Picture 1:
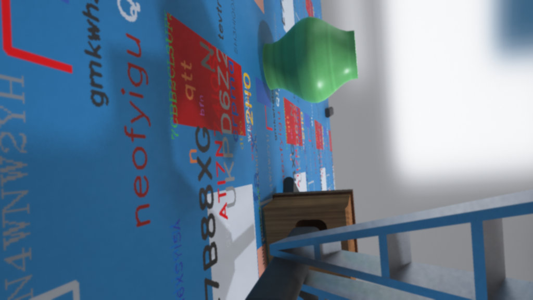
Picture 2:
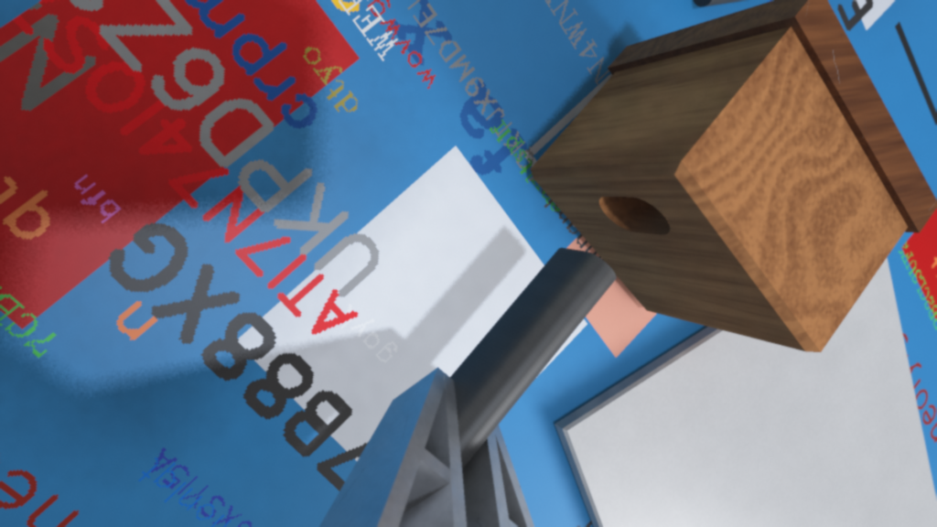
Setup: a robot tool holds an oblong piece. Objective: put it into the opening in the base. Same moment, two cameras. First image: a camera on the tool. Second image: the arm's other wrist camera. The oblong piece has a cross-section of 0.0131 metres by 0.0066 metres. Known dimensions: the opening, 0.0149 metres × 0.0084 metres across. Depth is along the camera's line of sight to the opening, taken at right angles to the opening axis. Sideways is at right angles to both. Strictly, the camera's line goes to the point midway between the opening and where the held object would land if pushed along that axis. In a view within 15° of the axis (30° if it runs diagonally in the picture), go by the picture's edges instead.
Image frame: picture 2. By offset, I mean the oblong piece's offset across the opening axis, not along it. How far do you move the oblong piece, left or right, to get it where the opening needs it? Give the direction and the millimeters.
0.9 mm right
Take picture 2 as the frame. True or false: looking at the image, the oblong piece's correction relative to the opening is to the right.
True
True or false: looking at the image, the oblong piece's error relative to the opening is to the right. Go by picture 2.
False
